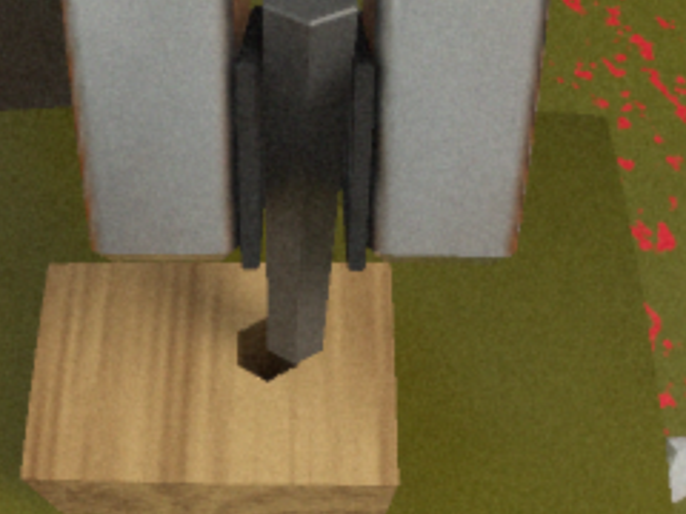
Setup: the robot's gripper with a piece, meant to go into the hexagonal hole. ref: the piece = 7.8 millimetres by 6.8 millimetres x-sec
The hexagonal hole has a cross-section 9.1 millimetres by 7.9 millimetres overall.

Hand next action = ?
Swing the piece's back end 3° towards the camera, pivoting on its leading end. Shift the piece 3.5 mm left. Then guide it straight in.
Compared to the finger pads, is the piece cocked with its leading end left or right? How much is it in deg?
1° left
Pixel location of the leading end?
(295, 337)
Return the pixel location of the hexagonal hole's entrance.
(268, 348)
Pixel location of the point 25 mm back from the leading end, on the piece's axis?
(300, 221)
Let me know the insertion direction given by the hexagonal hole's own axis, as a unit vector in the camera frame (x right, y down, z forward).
[-0.01, 0.37, 0.93]
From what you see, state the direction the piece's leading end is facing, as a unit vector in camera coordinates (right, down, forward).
[-0.03, 0.42, 0.91]
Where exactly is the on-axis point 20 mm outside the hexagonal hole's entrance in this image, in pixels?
(261, 274)
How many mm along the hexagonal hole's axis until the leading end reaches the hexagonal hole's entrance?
3.9 mm
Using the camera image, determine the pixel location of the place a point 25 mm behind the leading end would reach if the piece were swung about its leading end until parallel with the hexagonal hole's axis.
(294, 233)
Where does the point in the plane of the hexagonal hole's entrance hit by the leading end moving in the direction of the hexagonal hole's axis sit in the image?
(295, 349)
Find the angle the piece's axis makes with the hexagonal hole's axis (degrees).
4
